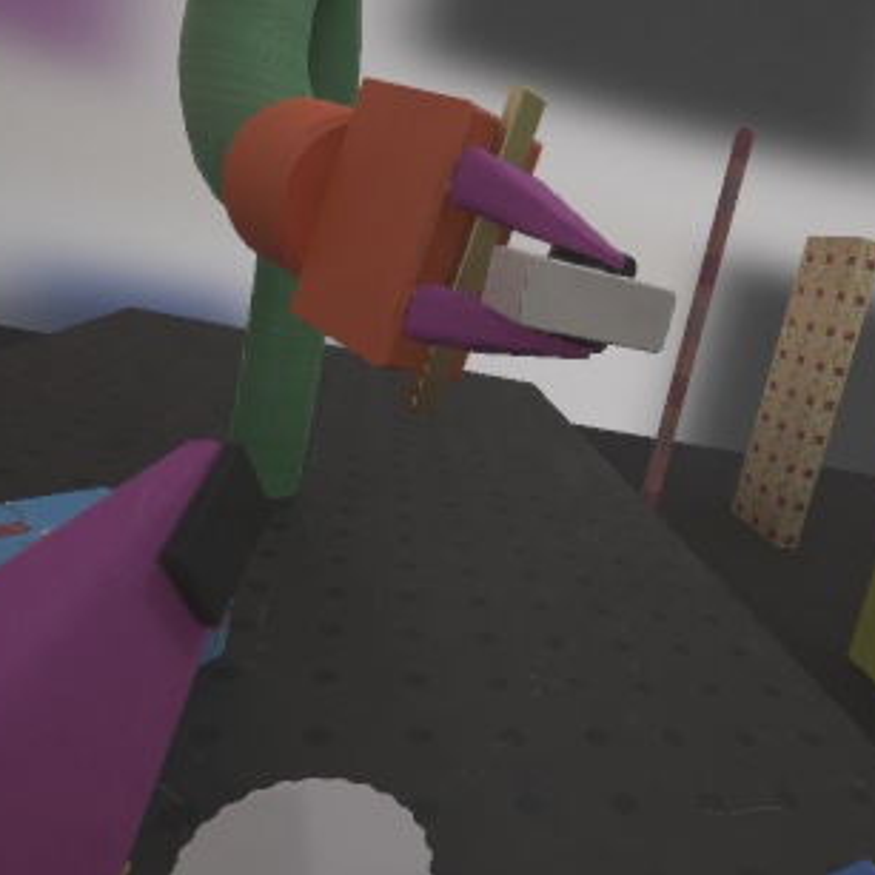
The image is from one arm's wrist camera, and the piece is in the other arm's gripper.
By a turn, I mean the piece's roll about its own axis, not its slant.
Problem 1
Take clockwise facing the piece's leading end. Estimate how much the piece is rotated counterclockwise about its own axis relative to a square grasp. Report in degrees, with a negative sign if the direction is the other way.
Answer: 6.3

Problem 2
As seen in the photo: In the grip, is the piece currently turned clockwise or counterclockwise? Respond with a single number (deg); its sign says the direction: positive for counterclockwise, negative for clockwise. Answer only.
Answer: 6.3

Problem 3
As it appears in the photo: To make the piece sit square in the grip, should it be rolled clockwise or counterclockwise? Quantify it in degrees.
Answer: 6.3° clockwise
